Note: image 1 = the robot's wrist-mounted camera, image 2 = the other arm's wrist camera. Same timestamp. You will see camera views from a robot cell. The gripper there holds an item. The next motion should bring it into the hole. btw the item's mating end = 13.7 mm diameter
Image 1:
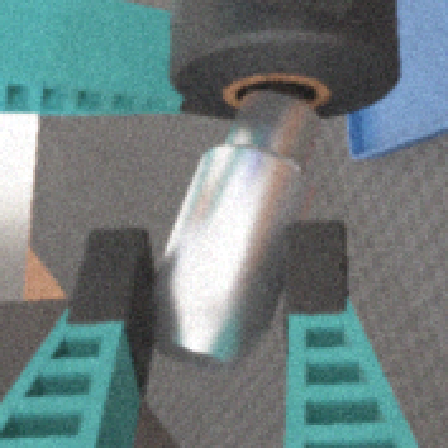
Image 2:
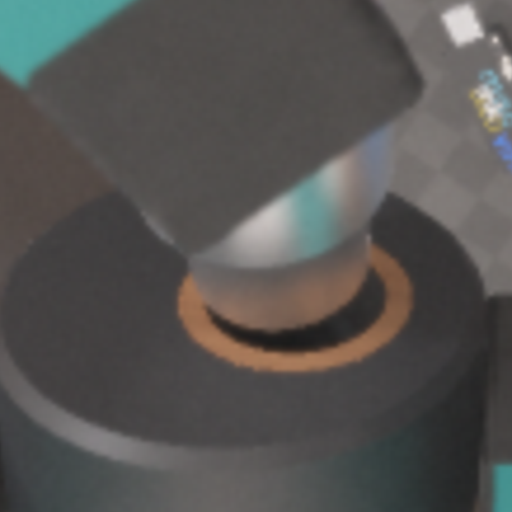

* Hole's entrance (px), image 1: [276, 94]
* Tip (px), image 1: [285, 103]
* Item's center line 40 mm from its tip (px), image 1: [202, 331]
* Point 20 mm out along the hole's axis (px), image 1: [278, 211]
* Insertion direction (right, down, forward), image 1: [-0.04, -0.93, 0.37]
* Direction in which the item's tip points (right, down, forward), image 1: [0.27, -0.83, 0.49]
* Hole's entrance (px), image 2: [296, 297]
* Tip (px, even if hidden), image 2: [283, 268]
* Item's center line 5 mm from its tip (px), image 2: [277, 231]
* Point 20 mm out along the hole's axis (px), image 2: [292, 72]
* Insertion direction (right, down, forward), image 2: [-0.05, 0.86, 0.50]
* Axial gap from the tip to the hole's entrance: 1.8 mm
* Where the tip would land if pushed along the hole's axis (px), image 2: [284, 287]
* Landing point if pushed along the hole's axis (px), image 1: [285, 93]
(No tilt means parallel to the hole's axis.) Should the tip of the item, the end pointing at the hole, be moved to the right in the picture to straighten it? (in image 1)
No
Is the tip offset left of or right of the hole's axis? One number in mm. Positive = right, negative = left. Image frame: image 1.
+1.4
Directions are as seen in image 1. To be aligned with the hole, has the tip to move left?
Yes
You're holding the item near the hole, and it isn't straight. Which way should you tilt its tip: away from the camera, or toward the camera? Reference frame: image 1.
toward
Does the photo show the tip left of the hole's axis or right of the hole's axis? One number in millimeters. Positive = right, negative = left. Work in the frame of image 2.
-0.9
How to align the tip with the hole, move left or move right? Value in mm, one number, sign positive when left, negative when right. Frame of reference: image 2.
-0.9
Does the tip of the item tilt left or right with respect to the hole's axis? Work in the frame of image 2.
Right
